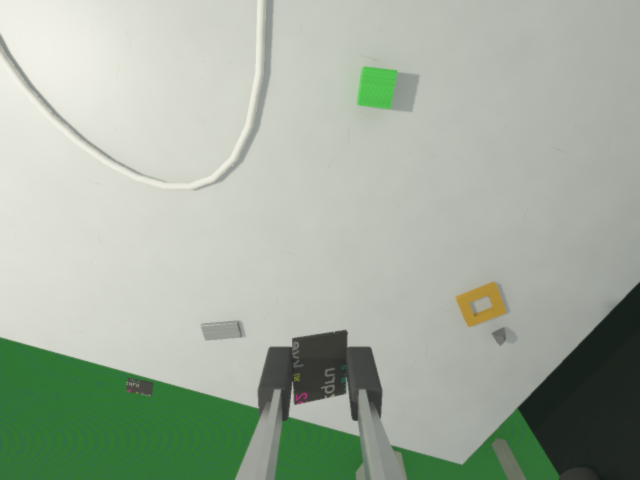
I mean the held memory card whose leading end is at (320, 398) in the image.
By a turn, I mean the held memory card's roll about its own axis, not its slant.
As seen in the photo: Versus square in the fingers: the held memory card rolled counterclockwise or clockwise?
counterclockwise

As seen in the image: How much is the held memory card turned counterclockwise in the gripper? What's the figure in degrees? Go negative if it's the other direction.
16.2

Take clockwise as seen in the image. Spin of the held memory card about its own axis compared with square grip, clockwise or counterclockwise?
counterclockwise

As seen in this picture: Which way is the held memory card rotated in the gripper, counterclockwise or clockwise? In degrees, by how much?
16.2° counterclockwise
